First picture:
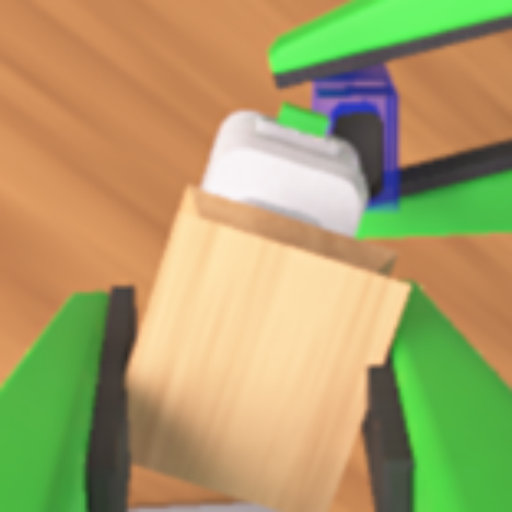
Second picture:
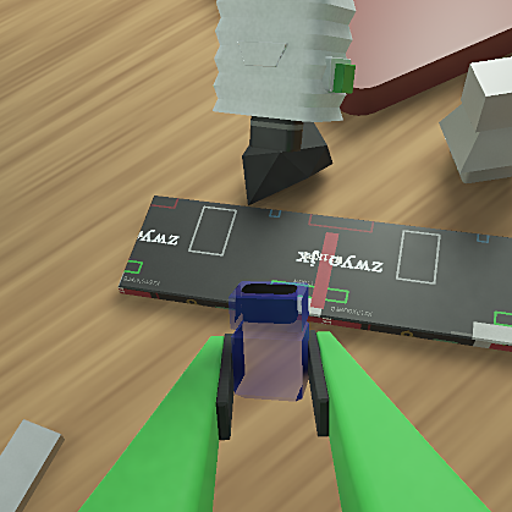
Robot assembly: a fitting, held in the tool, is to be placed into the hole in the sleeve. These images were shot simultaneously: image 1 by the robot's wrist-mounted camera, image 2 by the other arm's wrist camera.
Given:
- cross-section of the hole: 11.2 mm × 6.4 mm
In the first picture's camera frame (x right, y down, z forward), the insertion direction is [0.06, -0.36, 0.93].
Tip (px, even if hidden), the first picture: (262, 222)
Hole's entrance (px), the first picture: (358, 156)
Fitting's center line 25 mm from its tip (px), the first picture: (259, 268)
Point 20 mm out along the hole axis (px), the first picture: (369, 200)
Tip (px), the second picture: (274, 148)
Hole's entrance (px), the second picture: (269, 288)
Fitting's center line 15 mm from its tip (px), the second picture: (281, 66)
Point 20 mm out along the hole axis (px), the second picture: (266, 188)
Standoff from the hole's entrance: 2.58 cm
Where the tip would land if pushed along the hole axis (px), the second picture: (278, 271)
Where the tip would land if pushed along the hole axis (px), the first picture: (260, 163)
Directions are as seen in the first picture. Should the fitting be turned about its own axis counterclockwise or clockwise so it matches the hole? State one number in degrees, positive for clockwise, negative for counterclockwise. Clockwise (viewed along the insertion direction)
-19.7
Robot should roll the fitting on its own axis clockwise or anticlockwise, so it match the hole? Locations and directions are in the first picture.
anticlockwise
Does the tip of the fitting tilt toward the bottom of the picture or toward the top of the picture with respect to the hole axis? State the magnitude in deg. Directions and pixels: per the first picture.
Down, 6.0°
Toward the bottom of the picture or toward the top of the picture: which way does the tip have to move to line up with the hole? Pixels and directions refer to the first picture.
Up
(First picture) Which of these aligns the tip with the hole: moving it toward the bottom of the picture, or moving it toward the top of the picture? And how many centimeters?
Up, 0.11 cm
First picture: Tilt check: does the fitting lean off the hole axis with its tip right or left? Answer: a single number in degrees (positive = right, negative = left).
1.3
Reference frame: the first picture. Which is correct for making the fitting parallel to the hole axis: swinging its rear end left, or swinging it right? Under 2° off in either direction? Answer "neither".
neither
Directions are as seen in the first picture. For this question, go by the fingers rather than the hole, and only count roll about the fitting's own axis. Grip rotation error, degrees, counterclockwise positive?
-19.9°
